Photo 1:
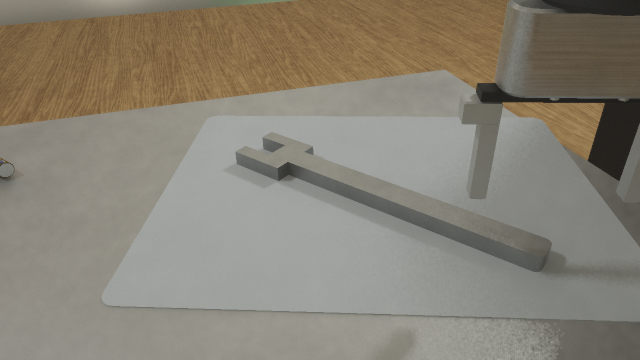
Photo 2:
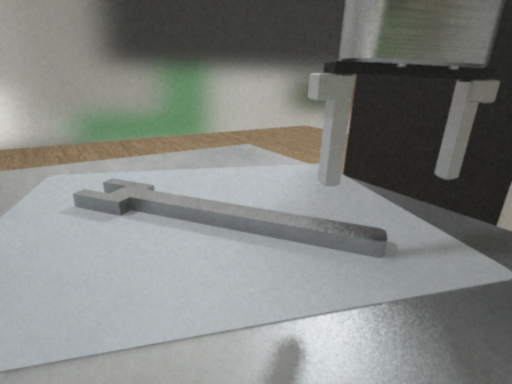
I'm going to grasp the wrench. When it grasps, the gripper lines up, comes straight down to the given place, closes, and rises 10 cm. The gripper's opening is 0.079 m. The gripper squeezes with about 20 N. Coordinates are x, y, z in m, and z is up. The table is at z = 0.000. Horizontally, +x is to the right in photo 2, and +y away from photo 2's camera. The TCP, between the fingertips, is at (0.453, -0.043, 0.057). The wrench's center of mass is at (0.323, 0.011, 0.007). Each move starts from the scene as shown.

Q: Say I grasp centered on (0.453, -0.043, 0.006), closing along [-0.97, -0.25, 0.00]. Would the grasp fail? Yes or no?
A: Yes

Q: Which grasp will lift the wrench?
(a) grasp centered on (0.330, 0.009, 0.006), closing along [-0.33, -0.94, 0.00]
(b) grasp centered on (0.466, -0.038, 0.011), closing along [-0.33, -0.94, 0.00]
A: (a)

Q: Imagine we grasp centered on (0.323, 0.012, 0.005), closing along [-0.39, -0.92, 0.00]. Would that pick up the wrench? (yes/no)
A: yes

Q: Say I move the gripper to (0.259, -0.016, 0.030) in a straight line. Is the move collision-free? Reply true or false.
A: true
